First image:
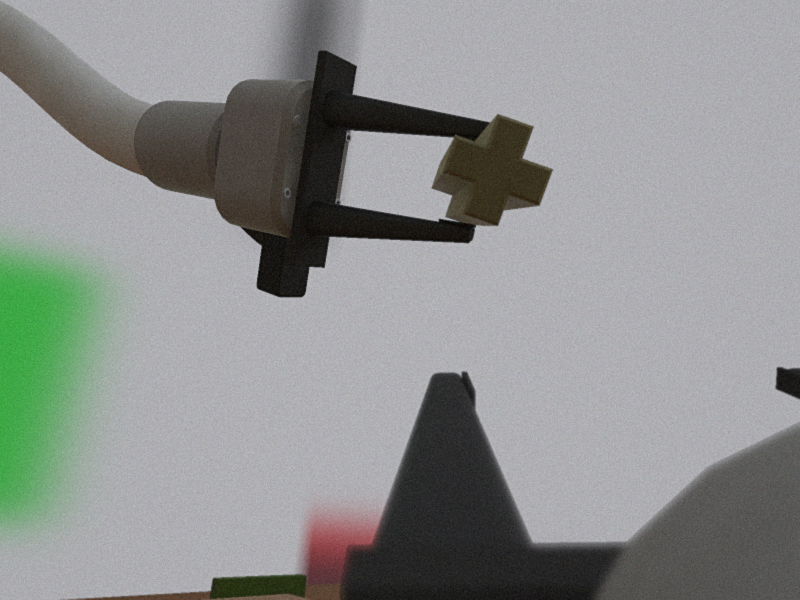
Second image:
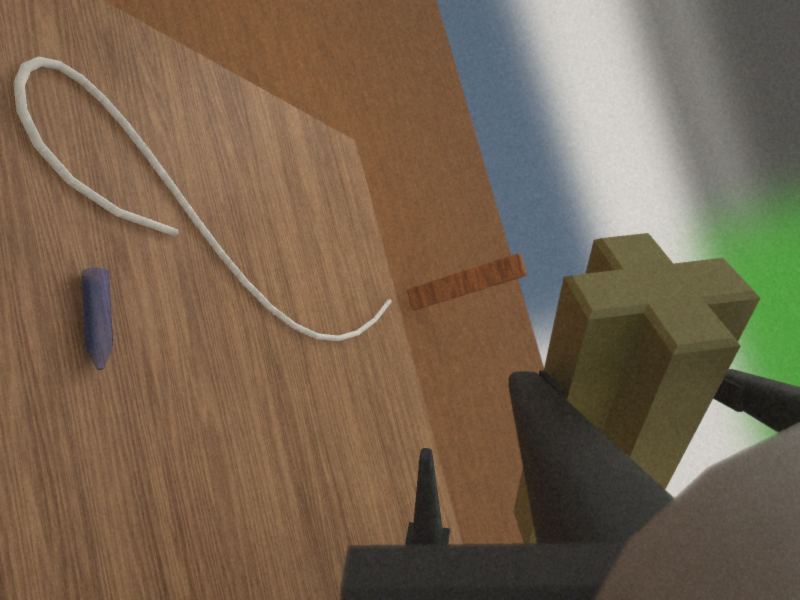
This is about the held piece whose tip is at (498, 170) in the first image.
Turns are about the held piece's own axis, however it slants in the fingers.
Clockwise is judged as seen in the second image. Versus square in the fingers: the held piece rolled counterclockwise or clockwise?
counterclockwise

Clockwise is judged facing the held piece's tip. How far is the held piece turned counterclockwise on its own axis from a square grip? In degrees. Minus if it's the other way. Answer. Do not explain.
-9
